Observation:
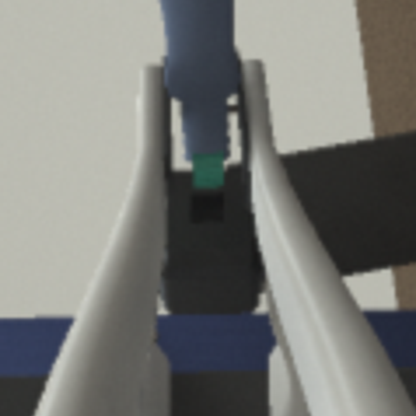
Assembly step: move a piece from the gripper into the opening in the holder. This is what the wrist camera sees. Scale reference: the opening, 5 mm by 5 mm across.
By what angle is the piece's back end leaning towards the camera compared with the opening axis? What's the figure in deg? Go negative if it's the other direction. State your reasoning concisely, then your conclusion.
If it were straight, the piece would be seen about 29° from end-on
It's seen about 29° from end-on
Its back end leans 29 - 29 = 0°
Answer: 0
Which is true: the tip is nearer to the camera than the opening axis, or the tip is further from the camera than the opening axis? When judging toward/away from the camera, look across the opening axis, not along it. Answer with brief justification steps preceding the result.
Tip at (208, 174), opening at (207, 207)
Gap along the axis ≈ 8.6 mm
Pushed straight in, it lands at (210, 201)
Its miss has a component of 6.4 px further from the camera
Scale that way ≈ 5.83 px/mm
Offset = 6.4 / 5.83 = 1.1 mm
Answer: further
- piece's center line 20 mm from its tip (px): (203, 99)
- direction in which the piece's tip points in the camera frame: [0.02, 0.56, 0.83]
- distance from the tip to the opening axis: 1.2 mm
